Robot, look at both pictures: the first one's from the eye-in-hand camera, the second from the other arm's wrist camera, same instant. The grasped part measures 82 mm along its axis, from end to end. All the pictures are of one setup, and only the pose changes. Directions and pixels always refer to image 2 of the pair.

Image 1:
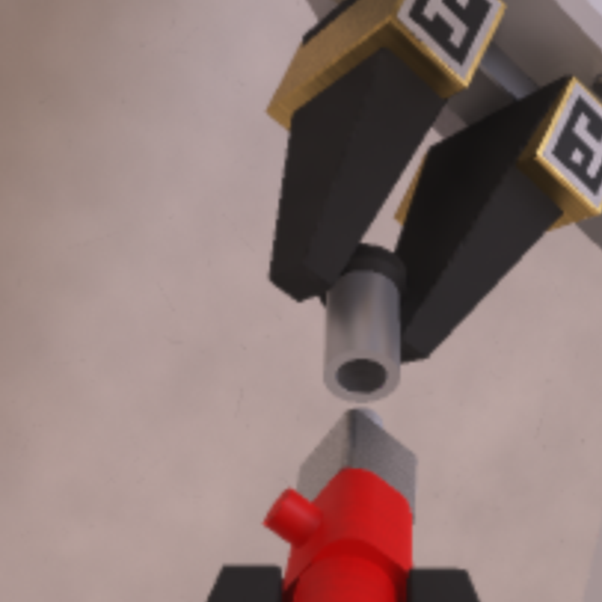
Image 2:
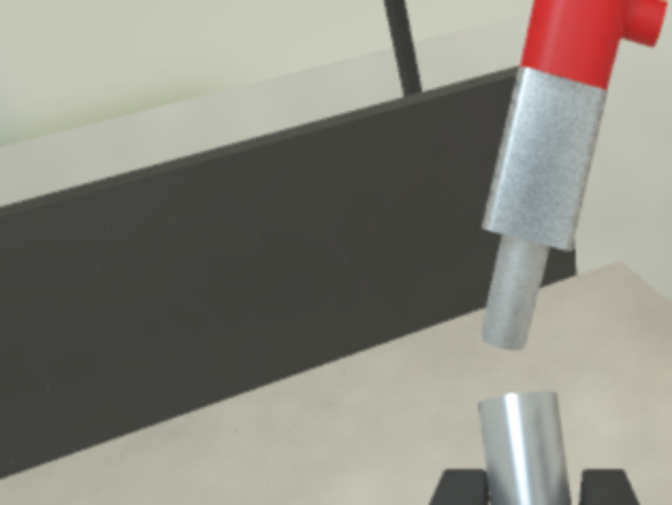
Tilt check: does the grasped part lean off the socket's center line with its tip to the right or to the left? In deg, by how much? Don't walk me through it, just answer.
left, 20 deg

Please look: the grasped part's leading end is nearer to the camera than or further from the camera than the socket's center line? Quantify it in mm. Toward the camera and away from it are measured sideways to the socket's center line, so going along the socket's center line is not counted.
further, 1.5 mm
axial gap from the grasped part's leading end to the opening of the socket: 9.8 mm

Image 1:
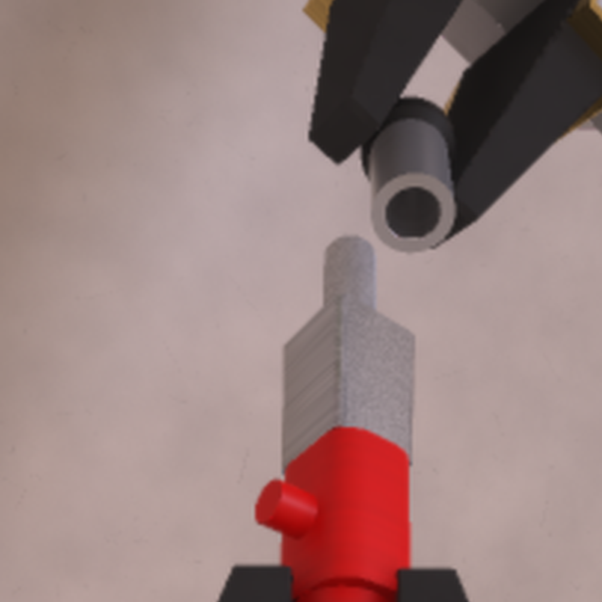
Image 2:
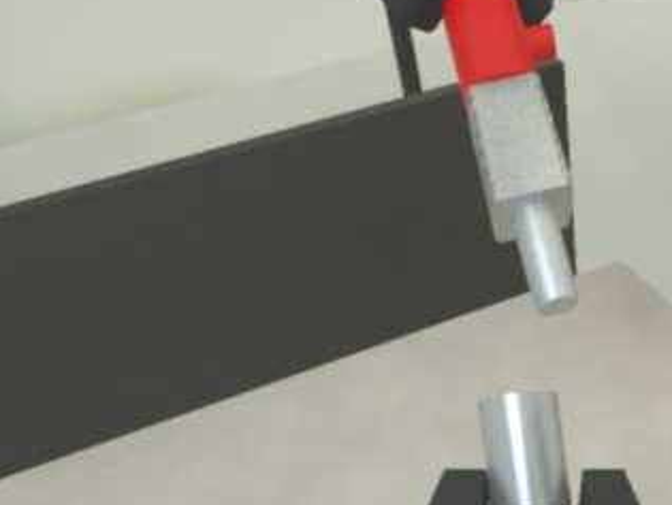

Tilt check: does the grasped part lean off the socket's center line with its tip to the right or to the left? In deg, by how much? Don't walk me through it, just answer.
right, 7 deg

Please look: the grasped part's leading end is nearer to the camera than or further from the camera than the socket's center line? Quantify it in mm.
further, 5.4 mm
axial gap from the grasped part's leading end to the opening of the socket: 15.6 mm

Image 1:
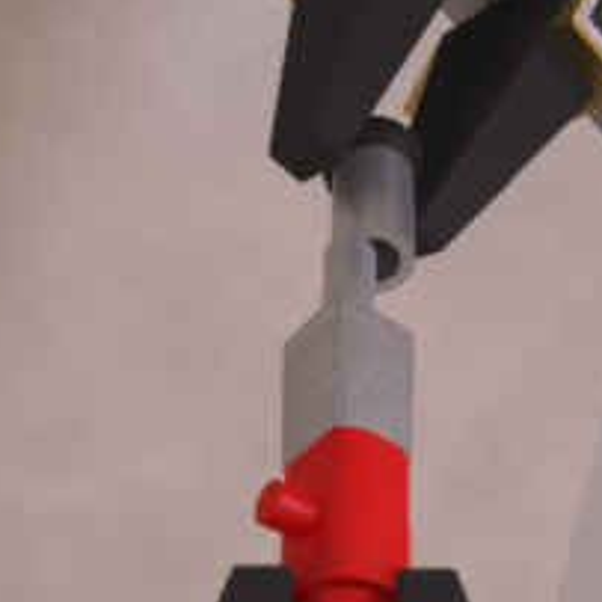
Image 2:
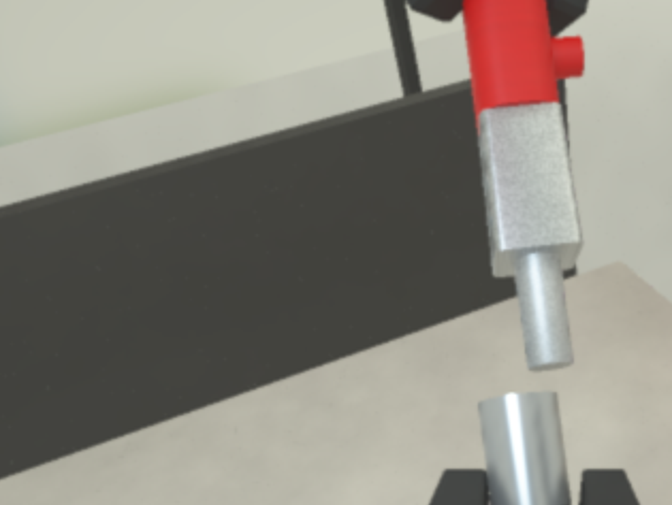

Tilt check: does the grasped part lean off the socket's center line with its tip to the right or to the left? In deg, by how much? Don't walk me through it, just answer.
0 deg

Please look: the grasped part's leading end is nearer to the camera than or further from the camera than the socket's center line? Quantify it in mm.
nearer, 1.4 mm
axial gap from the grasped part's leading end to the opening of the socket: 4.3 mm

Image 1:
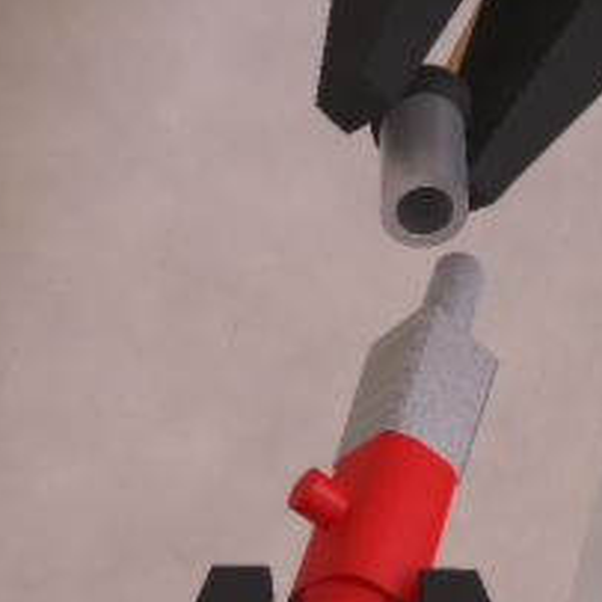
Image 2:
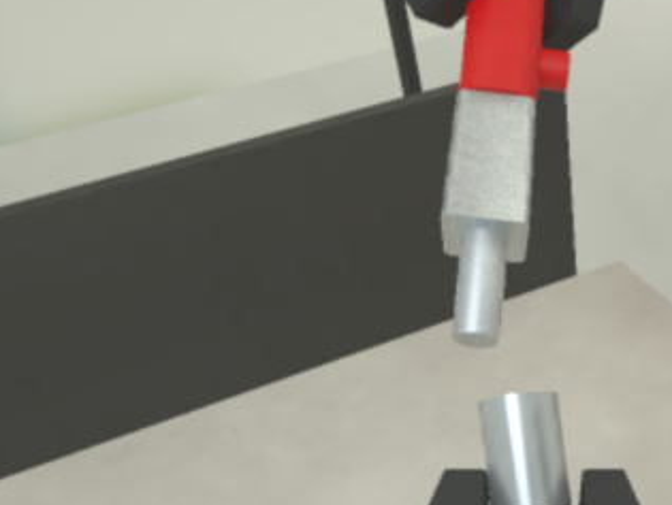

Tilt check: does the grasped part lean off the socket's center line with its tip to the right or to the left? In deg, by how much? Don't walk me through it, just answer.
left, 12 deg

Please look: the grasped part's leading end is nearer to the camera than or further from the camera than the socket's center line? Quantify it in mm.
nearer, 1.6 mm
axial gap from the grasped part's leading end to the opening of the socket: 10.2 mm
